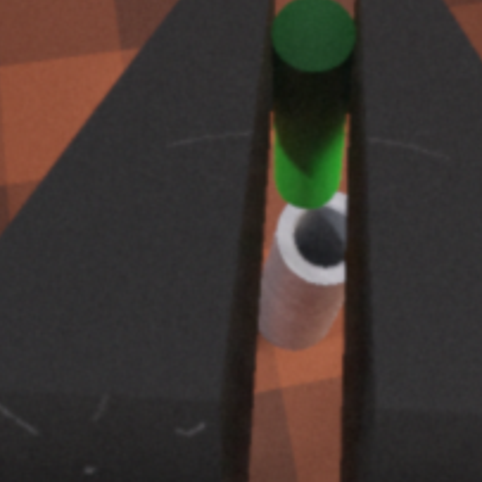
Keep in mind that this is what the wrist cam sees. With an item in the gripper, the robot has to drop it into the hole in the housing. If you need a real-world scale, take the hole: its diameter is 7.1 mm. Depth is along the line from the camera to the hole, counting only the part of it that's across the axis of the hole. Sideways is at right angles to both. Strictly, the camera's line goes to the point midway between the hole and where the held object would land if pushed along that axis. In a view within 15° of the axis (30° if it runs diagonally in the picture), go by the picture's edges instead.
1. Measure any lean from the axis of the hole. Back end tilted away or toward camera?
toward
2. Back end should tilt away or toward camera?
away
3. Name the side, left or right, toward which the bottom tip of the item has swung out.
right
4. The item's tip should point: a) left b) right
a
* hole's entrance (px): (324, 235)
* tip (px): (307, 177)
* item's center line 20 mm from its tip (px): (310, 101)
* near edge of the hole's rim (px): (313, 264)
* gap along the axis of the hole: 18 mm
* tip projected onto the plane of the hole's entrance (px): (288, 231)
